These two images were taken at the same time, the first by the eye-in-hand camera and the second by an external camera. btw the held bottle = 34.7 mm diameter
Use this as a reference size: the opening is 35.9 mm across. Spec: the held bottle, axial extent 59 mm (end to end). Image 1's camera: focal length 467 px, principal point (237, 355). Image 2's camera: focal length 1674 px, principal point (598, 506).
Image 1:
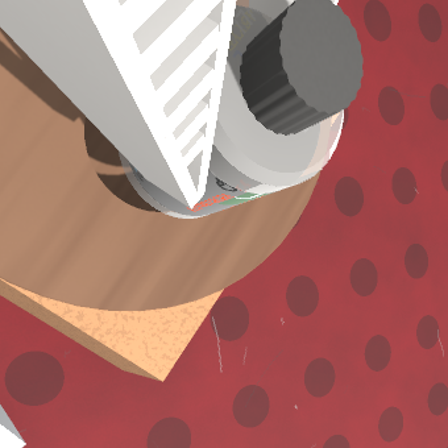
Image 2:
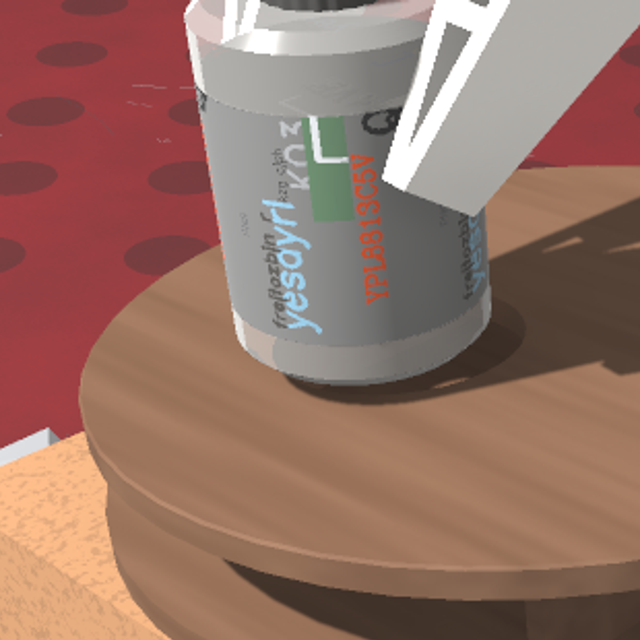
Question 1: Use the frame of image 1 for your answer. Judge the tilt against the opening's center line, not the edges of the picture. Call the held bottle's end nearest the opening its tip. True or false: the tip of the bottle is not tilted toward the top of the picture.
True

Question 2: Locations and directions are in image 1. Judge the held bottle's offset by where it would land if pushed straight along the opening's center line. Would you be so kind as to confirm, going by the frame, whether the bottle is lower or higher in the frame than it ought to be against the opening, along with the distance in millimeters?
Lower, 2.9 mm

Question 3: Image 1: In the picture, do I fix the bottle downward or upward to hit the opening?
Fix it upward in the picture.

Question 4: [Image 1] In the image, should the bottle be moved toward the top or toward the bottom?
Top

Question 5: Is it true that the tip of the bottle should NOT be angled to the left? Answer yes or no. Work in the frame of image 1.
yes

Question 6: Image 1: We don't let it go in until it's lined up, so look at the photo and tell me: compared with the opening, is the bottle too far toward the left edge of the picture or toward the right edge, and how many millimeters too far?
Toward the right edge, 5.9 mm

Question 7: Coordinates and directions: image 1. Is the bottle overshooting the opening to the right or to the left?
right
